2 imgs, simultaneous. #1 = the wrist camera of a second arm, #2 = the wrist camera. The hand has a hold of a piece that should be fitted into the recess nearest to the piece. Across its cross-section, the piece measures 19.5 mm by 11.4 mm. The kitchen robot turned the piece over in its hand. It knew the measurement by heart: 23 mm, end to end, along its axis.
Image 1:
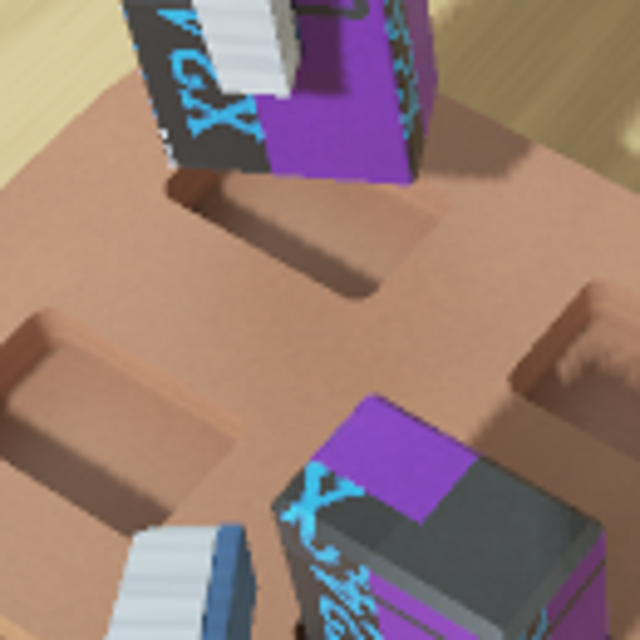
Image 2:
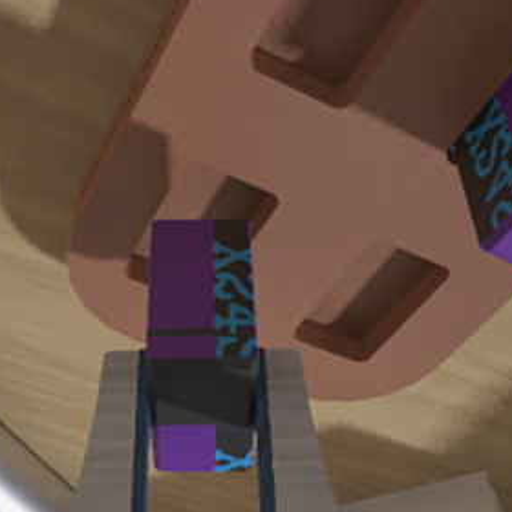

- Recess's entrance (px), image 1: [307, 195]
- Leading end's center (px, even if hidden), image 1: [306, 127]
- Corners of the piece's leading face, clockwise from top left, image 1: [207, 72], [428, 89], [408, 184], [181, 166]
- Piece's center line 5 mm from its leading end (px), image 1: [296, 82]
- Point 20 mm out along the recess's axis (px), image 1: [270, 13]
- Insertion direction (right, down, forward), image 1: [0.01, 0.50, 0.87]
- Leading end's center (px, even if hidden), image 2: [201, 276]
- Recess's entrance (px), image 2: [198, 238]
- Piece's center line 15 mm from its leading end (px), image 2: [202, 368]
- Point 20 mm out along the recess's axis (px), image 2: [196, 351]
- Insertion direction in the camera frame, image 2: [0.02, -0.76, 0.65]
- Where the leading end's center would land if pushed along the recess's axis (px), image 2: [201, 231]
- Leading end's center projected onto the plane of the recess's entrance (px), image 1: [320, 201]
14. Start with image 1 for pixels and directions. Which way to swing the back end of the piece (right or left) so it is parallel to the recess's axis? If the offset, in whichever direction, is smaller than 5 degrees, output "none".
none
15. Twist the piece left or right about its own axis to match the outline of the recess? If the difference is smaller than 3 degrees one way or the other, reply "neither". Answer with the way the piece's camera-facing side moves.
Left
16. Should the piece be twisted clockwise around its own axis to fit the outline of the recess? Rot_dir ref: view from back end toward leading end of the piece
Yes
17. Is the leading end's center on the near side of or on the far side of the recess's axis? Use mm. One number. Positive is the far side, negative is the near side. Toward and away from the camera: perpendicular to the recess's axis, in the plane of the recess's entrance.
-0.9
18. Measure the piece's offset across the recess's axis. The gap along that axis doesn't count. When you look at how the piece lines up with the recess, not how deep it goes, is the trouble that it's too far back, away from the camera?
No
